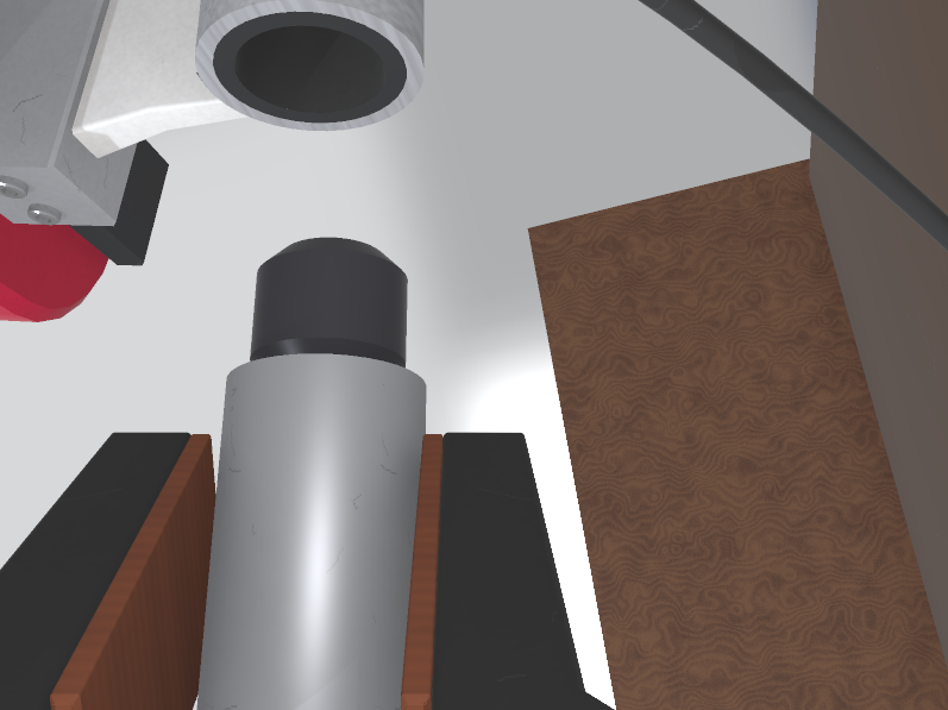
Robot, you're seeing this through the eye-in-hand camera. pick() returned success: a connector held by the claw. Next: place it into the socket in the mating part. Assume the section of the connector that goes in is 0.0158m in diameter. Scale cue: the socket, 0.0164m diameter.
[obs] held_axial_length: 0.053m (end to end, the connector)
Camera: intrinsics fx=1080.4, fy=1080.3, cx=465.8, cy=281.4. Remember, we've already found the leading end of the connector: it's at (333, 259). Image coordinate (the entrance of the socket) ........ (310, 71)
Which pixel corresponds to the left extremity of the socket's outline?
(234, 66)
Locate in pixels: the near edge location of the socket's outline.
(312, 25)
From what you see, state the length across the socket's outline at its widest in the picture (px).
152 px
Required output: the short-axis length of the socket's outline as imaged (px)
86 px
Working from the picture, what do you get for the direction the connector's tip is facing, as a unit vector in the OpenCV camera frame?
[0.00, -0.92, 0.39]
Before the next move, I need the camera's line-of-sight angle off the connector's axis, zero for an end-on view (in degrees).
66°
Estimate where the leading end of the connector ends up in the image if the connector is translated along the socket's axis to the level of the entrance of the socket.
(340, 99)
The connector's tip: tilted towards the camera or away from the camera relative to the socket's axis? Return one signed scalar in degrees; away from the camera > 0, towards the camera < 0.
-1
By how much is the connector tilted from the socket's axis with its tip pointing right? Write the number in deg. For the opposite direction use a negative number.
1
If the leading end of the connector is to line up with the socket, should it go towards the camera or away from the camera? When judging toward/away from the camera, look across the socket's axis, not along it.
Towards
